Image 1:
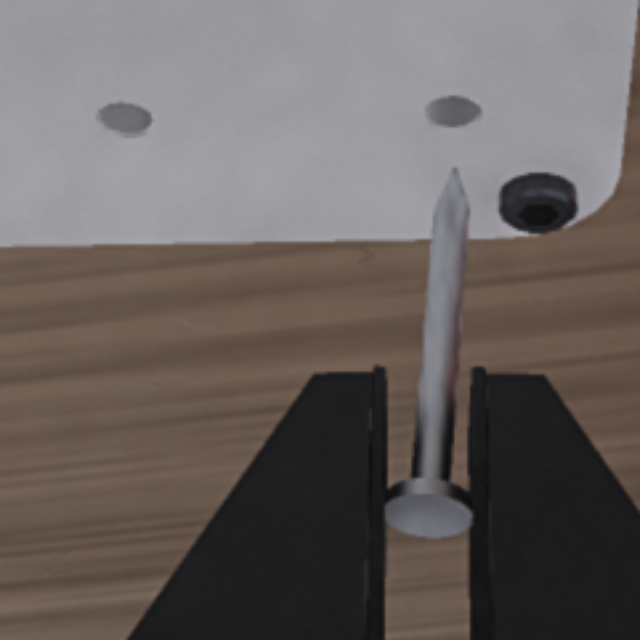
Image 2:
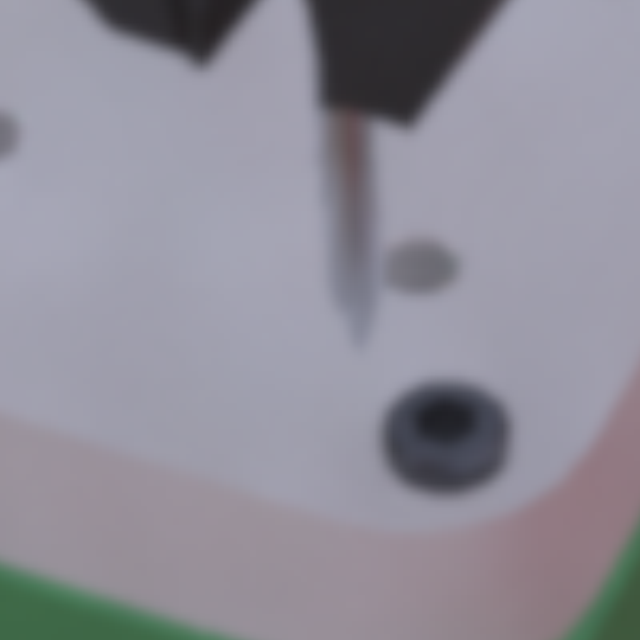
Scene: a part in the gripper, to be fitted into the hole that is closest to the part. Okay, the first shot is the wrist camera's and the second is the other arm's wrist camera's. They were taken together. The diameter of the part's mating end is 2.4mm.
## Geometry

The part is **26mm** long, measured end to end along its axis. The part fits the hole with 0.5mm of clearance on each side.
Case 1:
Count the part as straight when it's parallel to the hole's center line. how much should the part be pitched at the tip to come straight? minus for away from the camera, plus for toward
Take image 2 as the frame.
-6°
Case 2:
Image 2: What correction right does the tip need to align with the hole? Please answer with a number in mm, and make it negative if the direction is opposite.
+2.6
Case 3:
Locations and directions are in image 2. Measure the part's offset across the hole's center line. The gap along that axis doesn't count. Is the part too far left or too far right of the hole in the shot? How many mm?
Left, 2.6 mm
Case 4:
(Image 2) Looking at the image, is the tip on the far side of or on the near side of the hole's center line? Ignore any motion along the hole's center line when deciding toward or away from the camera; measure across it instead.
Near side
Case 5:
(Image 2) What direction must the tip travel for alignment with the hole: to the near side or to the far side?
Far side
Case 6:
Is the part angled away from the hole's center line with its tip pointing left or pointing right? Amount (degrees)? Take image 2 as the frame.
Right, 1°
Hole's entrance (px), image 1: (452, 114)
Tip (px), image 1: (455, 168)
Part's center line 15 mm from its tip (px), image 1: (440, 354)
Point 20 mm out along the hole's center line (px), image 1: (454, 391)
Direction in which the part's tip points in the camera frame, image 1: [0.08, -0.80, 0.60]
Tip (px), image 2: (361, 351)
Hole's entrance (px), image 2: (418, 263)
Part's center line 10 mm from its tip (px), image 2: (347, 165)
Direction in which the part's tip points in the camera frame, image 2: [0.06, 0.74, 0.67]
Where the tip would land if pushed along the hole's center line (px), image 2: (361, 354)
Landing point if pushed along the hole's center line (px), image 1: (455, 166)
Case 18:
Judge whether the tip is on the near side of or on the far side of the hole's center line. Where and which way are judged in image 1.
Far side
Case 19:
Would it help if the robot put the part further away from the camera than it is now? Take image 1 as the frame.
No
